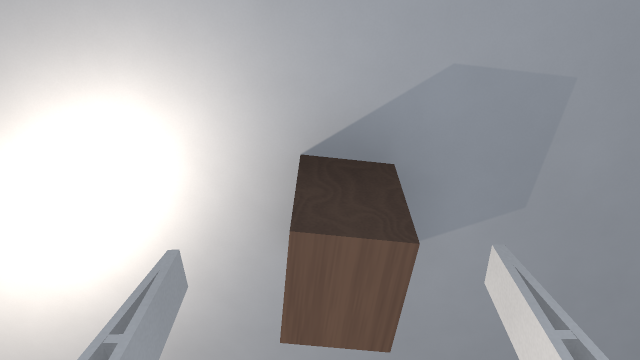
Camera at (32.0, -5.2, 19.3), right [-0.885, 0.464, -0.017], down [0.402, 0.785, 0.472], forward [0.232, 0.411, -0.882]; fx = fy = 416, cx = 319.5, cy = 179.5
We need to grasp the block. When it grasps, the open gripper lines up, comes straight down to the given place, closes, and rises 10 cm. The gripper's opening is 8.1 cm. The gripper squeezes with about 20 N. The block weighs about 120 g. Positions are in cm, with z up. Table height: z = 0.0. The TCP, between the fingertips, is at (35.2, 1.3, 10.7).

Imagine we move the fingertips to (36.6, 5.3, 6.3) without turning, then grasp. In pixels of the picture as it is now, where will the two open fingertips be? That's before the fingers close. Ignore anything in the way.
(247, 278) and (446, 276)

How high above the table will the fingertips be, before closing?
6.3 cm

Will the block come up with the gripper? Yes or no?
Yes

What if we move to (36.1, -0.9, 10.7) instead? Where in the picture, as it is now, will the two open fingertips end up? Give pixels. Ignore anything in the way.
(104, 221) and (427, 215)

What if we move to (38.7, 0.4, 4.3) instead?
(151, 182) and (346, 178)
